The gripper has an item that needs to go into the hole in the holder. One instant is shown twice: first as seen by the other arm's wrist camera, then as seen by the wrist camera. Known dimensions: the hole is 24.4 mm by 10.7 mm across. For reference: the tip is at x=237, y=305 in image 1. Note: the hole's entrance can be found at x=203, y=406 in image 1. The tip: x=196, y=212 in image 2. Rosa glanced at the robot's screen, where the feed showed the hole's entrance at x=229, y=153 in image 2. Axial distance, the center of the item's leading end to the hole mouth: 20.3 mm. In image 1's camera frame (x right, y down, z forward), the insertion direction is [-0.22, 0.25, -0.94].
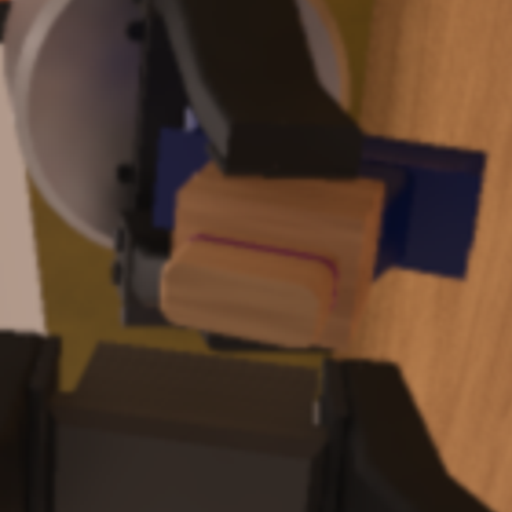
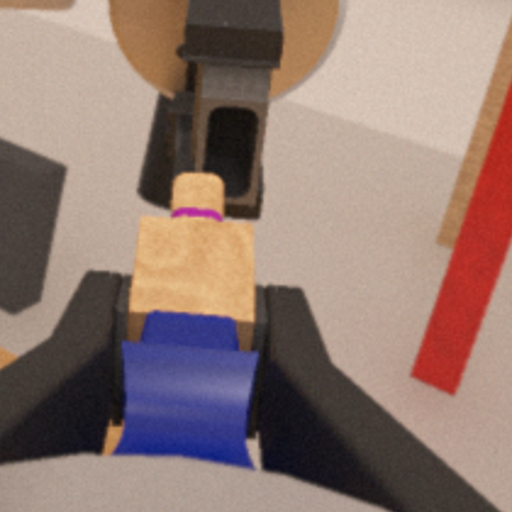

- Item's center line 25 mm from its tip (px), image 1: x=274, y=252
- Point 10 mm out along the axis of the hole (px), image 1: x=212, y=374
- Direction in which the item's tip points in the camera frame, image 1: [-0.35, 0.23, -0.91]
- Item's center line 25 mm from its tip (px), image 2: x=191, y=306
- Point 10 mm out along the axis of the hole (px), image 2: x=228, y=178
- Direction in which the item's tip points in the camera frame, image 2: [0.11, -0.64, 0.76]
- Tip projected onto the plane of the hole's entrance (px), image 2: x=200, y=158
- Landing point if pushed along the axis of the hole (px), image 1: x=222, y=363
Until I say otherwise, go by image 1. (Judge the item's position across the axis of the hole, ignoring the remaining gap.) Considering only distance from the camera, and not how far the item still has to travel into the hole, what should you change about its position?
Move it farther from the camera
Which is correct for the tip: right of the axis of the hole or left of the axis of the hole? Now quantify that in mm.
1 mm right
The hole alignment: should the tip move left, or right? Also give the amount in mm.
1 mm left
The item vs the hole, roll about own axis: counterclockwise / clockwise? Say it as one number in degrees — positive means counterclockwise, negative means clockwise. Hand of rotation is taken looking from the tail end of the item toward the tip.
1
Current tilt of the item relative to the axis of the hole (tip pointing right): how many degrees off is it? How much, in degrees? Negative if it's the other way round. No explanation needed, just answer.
-8
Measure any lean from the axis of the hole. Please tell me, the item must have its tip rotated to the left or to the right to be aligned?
To the right.
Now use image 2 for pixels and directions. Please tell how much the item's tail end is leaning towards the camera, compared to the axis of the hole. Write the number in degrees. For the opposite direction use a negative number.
-8
